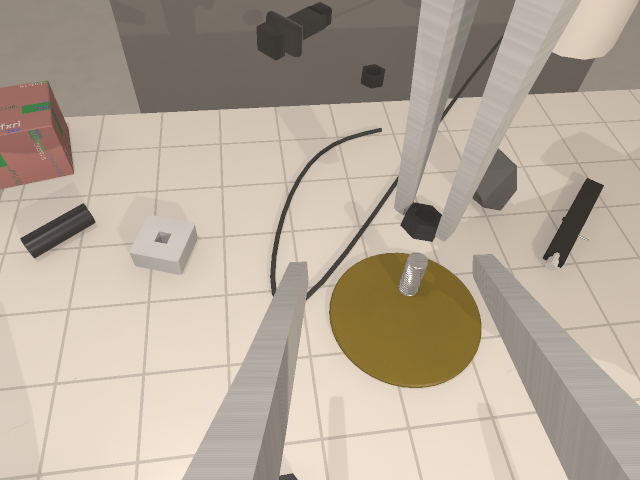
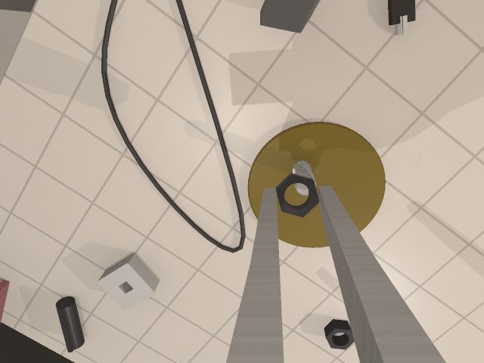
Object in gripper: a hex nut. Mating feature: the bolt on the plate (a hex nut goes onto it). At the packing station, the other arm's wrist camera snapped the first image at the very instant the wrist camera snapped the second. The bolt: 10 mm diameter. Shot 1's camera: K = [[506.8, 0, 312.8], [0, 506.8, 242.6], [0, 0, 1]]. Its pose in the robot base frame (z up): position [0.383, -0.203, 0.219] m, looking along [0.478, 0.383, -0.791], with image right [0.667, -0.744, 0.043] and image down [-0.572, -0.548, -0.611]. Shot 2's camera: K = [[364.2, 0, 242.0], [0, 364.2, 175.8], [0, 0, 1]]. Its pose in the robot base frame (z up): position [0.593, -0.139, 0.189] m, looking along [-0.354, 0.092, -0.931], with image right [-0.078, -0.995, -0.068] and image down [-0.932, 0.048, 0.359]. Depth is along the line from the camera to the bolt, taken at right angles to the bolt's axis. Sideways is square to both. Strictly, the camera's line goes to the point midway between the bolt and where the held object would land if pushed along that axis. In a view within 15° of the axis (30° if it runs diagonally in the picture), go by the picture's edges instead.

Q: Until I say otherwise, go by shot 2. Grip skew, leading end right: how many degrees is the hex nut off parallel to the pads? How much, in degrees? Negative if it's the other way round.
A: -1
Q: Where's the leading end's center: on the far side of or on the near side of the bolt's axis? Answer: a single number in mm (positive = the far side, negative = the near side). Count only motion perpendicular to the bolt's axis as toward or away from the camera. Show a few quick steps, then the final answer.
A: Shot 2: leading end at (296, 193), bolt at (305, 186)
Shot 1: leading end at (419, 229), bolt at (417, 260)
Let g be the gap along the axis, d the offset away from shot 2's camera, and s the offset to the right in shot 2
s ≈ -4.9 mm
In shot 2 it looks 1.9 mm out along the axis: 0.4 g + 0.92 d + 0.03 s = 1.9
In shot 1 it looks 13.5 mm out along the axis: 0.62 g - 0.77 d - 0.14 s = 13.5
Solving: g = 15.2 mm, d = -4.4 mm
Answer: -4.4
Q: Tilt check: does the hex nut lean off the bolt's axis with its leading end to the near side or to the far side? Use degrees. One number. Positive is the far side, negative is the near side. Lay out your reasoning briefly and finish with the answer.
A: Leading end at (296, 193)
10 mm back along its center line: (297, 196)
If it were straight, that would be at (297, 203)
The difference has a component of 5.9 px to the near side
At about 2.23 px/mm, that's 5.9 / 2.23 = 2.6 mm
Its rear end leans asin(2.6 / 10) = 15° that way, so its leading end points to the far side
Answer: 15
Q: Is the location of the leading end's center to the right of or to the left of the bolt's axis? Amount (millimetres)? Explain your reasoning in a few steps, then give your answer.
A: Leading end at (296, 193), bolt at (305, 186)
Gap along the axis ≈ 15.2 mm
Pushed straight on, it lands at (293, 180)
Its miss has a component of 10.5 px left
Scale that way ≈ 2.13 px/mm
Offset = 10.5 / 2.13 = 4.9 mm
Answer: 4.9 mm left
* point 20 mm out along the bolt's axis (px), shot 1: (427, 233)
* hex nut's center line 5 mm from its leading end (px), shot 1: (423, 220)
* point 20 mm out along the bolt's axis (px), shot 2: (310, 204)
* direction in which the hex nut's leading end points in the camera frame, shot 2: [0.07, -0.09, 0.99]
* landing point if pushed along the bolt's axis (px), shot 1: (412, 249)
